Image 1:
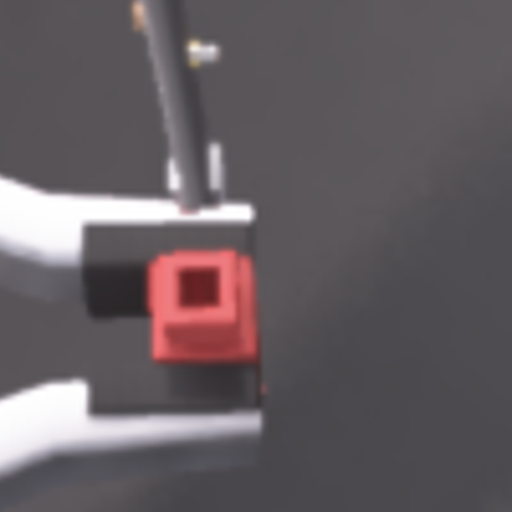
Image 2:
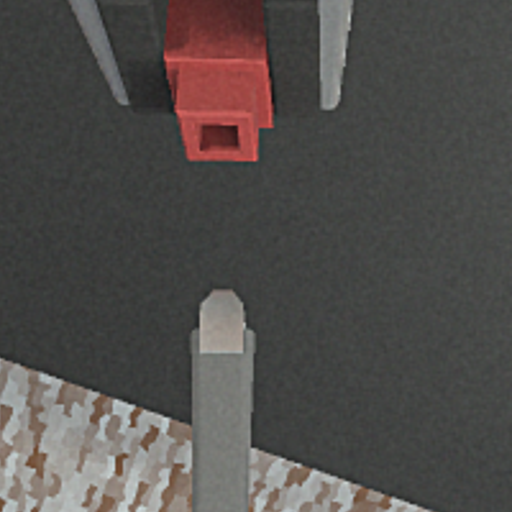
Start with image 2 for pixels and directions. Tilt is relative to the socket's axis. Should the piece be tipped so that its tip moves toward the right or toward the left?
Its tip should move toward the right.
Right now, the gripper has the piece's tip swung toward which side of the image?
Left
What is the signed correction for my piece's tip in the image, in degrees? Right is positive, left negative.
2°
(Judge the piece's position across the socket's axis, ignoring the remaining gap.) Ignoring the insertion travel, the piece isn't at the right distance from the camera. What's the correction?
Bring it closer to the camera.
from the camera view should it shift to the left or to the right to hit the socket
to the left
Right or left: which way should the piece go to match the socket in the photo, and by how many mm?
Left, 2 mm
